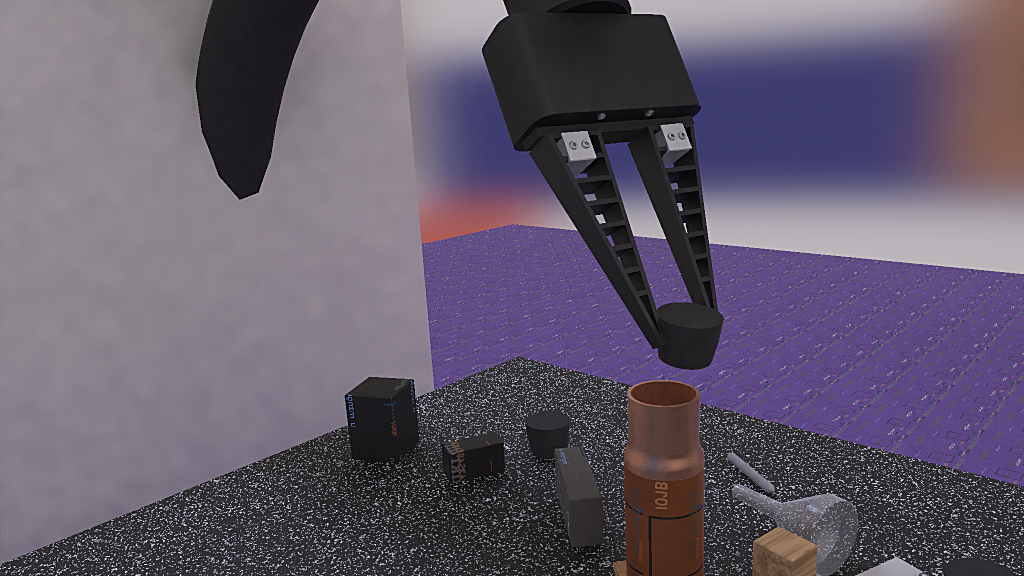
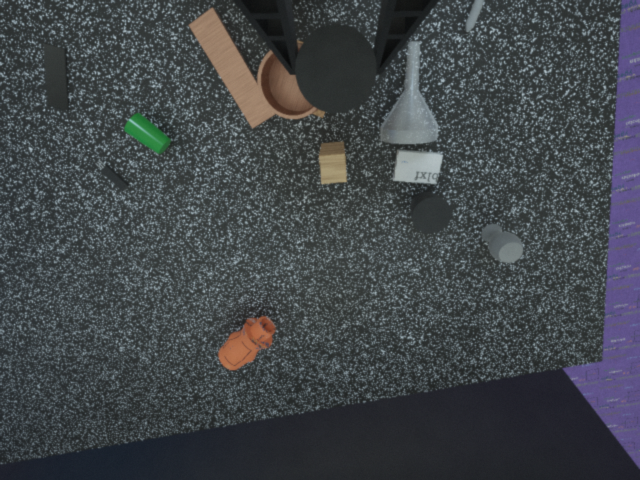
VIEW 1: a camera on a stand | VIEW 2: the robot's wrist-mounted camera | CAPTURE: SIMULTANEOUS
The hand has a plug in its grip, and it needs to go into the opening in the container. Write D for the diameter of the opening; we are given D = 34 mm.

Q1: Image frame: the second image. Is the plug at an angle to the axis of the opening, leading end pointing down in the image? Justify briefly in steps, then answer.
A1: Leading end at [335, 63]
20 mm back along its center line: [335, 69]
If it were straight, that would be at [335, 62]
The difference has a component of 7.5 px down in the image
At about 2.5 px/mm, that's 7.5 / 2.5 = 3.0 mm
Its back end leans asin(3.0 / 20) = 9° that way, so its leading end points up in the image
Answer: no
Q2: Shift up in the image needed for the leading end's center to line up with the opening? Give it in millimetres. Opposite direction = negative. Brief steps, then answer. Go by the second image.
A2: Leading end at [335, 63], opening at [292, 82]
Gap along the axis ≈ 12.0 mm
Pushed straight in, it lands at [335, 63]
Its miss has a component of 18.8 px up in the image
Scale that way ≈ 2.07 px/mm
Offset = 18.8 / 2.07 = 9.1 mm
Answer: -9.1
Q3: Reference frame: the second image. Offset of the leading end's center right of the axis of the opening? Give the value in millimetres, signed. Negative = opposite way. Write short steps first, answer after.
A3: Leading end at [335, 63], opening at [292, 82]
Gap along the axis ≈ 12.0 mm
Pushed straight in, it lands at [335, 63]
Its miss has a component of 43.4 px right
Scale that way ≈ 1.87 px/mm
Offset = 43.4 / 1.87 = 23.2 mm
Answer: 23.2
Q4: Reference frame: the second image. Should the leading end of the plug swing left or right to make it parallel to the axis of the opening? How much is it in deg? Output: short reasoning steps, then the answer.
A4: Leading end at [335, 63]
20 mm back along its center line: [335, 69]
If it were straight, that would be at [335, 62]
The difference has a component of 0.4 px right
At about 2.24 px/mm, that's 0.4 / 2.24 = 0.2 mm
Its back end leans asin(0.2 / 20) = 1° that way, so its leading end points left
Answer: 1° right
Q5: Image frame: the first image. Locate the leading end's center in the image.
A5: [684, 357]
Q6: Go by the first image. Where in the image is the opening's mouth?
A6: [663, 393]
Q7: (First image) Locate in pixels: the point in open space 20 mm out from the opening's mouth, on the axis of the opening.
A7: [662, 357]
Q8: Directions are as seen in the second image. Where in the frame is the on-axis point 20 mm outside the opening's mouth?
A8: [287, 83]
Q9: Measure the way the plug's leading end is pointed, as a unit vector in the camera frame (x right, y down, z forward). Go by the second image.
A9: [0.03, -0.56, 0.83]
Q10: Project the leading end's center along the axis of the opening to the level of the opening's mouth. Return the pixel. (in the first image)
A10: [684, 378]
